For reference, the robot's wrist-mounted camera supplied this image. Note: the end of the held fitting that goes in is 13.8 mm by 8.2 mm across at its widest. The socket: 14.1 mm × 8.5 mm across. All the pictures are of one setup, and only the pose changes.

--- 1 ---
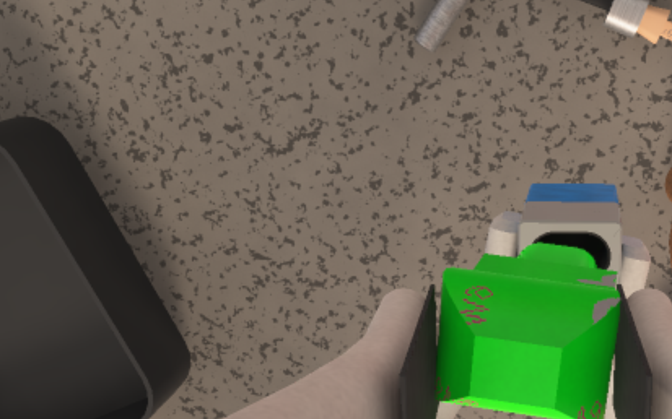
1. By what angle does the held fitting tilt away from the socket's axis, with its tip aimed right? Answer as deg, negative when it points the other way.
4
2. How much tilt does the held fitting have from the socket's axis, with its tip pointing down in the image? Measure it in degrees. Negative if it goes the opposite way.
0

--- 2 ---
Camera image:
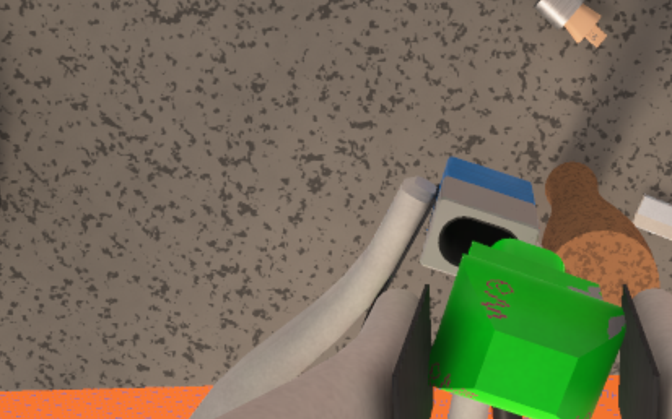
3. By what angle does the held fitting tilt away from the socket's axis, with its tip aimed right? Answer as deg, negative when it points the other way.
2
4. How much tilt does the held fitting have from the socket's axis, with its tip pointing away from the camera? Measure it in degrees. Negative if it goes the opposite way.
2

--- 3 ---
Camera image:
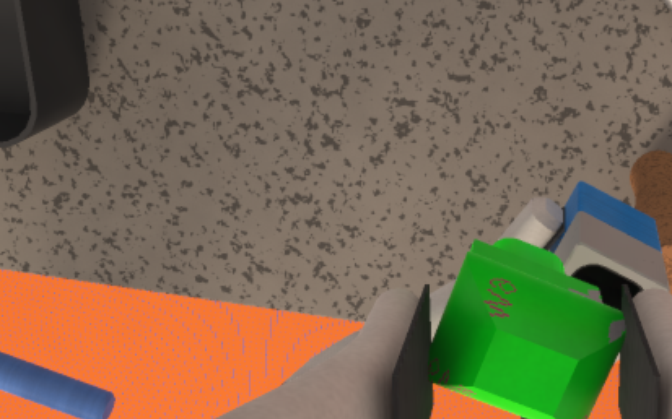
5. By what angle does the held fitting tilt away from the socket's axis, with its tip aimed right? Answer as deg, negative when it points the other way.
-3
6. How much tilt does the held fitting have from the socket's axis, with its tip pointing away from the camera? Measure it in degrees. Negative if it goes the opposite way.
6

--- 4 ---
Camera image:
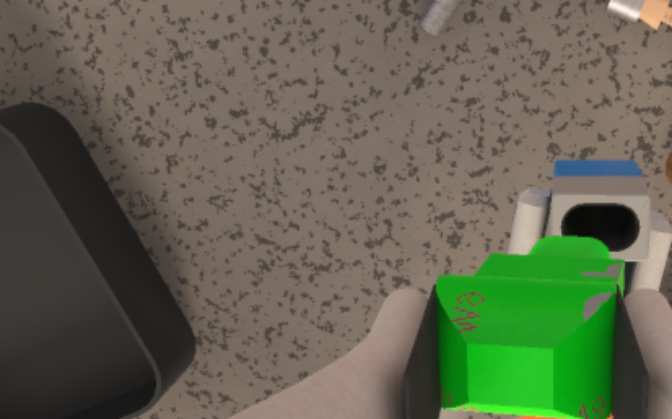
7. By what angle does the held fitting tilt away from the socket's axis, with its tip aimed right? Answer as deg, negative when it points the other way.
8
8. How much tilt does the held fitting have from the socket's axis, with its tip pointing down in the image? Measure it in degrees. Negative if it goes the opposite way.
-2

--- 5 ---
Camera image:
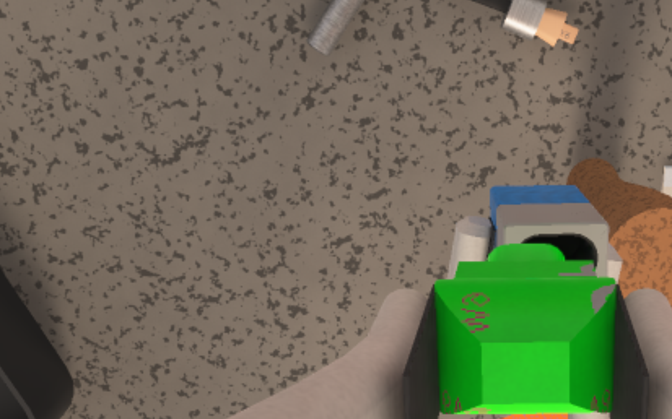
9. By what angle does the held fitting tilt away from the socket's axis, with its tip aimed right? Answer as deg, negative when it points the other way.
5
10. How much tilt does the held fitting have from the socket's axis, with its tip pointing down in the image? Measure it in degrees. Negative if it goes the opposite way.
0

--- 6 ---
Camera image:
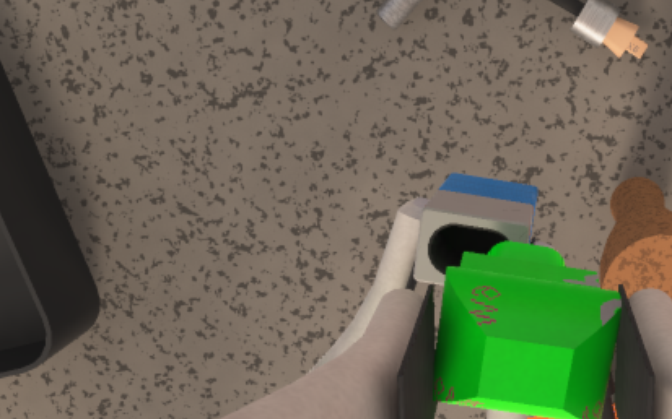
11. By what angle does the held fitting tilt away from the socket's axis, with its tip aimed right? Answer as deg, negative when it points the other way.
-3
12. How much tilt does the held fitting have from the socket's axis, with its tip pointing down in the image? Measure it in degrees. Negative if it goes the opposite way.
-1

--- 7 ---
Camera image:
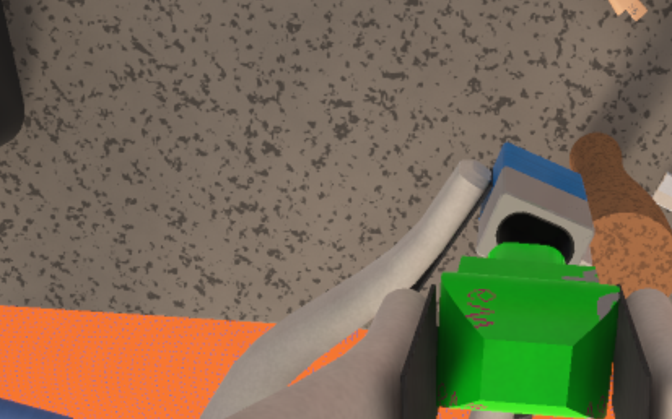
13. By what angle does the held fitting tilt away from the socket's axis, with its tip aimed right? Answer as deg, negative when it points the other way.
0
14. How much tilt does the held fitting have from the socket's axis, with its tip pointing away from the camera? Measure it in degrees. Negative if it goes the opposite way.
5

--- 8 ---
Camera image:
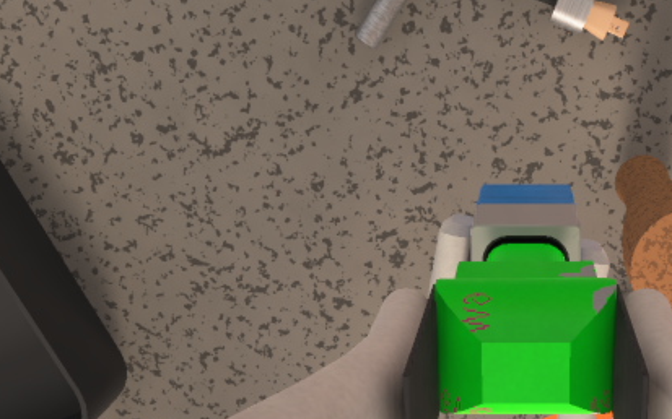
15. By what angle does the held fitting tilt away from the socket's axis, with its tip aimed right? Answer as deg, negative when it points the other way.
0
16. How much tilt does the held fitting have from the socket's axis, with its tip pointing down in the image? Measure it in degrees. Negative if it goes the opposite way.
0
